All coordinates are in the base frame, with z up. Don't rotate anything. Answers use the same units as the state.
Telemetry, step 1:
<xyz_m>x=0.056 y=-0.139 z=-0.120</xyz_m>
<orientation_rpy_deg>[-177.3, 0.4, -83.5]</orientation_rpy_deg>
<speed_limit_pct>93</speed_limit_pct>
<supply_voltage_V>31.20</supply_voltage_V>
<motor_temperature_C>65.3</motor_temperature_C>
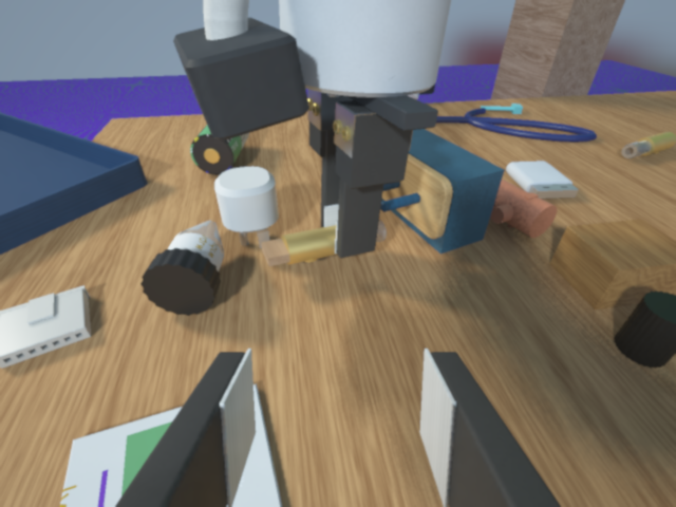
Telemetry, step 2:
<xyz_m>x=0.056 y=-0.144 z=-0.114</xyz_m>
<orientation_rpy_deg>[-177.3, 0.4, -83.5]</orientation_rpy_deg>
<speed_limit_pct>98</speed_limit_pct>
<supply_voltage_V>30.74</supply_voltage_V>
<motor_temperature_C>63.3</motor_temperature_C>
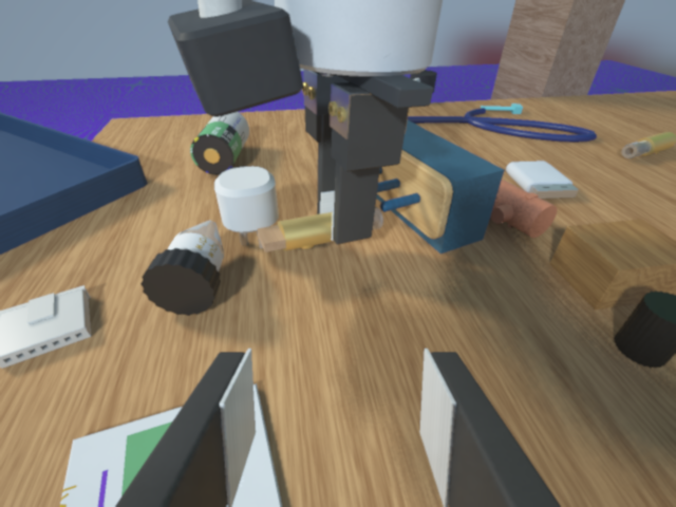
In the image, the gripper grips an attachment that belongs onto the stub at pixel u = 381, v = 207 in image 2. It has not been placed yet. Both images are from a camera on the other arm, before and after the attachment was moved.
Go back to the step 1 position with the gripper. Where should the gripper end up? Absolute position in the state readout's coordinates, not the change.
x=0.056 y=-0.139 z=-0.120
